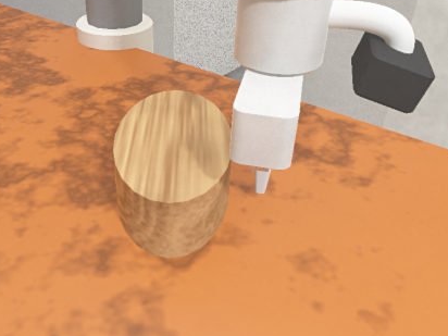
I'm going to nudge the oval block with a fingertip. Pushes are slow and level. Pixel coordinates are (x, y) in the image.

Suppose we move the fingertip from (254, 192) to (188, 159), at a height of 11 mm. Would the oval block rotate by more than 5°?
Yes
